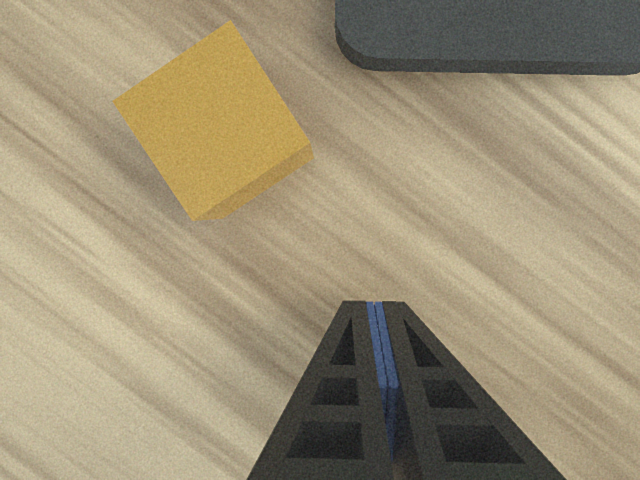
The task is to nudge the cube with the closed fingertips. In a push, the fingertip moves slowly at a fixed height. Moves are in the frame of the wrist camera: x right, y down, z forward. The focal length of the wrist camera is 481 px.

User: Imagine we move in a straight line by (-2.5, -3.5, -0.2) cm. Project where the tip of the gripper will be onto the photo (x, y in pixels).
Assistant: (252, 171)

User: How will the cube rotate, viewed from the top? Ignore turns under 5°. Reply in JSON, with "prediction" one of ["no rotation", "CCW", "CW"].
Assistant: {"prediction": "no rotation"}
